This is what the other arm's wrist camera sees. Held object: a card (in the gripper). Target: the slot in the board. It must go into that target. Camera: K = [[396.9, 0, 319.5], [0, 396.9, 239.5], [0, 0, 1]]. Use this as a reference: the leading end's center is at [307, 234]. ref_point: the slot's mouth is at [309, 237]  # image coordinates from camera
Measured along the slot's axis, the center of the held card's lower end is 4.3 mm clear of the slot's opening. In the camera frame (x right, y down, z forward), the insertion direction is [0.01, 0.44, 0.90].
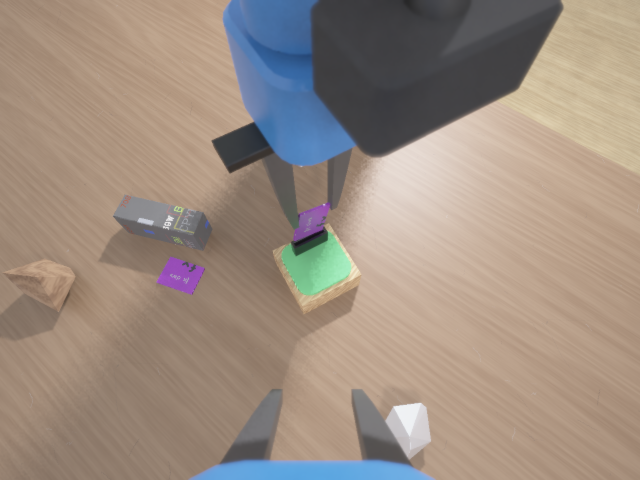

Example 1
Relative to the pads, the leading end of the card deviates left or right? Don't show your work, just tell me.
Left
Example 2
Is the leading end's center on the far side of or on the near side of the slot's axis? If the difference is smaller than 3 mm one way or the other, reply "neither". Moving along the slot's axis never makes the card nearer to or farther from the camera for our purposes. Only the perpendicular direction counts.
neither
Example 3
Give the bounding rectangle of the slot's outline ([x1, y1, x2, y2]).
[293, 228, 324, 245]
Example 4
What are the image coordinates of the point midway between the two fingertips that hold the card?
[313, 216]
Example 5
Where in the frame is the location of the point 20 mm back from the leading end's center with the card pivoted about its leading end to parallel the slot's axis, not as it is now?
[306, 221]
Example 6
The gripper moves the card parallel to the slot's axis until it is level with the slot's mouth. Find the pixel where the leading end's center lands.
[308, 237]
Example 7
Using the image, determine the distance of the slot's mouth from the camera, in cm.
29.7 cm
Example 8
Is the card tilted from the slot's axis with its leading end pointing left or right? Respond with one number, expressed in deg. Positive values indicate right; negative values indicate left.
-11
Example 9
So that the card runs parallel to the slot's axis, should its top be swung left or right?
Left
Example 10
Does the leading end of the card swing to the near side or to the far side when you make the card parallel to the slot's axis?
Far side
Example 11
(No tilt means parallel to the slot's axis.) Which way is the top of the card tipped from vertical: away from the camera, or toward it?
away
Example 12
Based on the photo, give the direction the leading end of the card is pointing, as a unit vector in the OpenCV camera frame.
[-0.17, 0.53, 0.83]
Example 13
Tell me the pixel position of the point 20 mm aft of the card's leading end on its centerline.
[312, 218]
